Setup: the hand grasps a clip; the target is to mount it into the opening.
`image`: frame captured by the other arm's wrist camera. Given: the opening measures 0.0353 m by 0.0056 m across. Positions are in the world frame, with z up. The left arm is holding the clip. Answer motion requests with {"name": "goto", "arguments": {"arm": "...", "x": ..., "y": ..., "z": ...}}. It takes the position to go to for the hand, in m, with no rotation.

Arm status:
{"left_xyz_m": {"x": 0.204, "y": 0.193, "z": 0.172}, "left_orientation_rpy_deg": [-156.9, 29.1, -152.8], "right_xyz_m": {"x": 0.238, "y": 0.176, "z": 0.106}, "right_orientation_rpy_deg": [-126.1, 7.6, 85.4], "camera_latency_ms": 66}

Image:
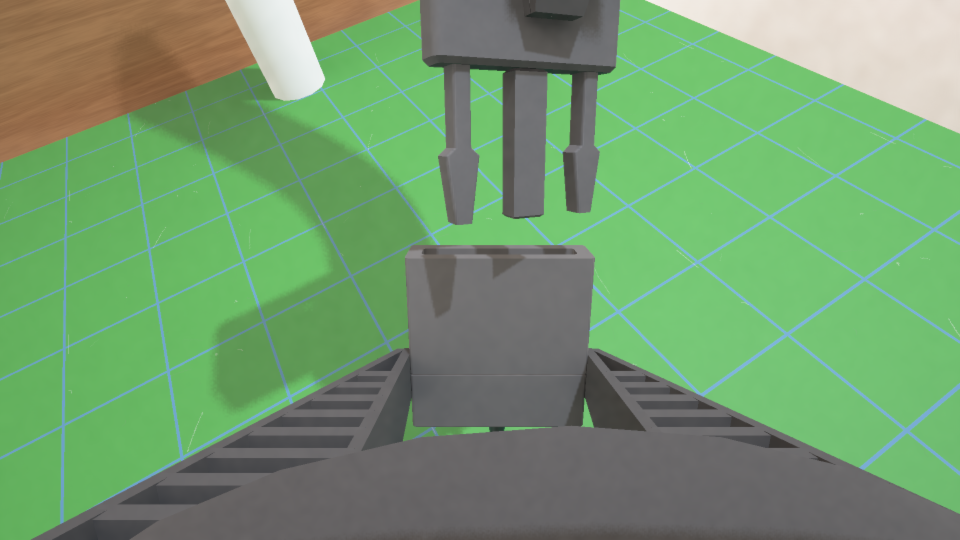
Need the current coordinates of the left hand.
{"x": 0.204, "y": 0.193, "z": 0.172}
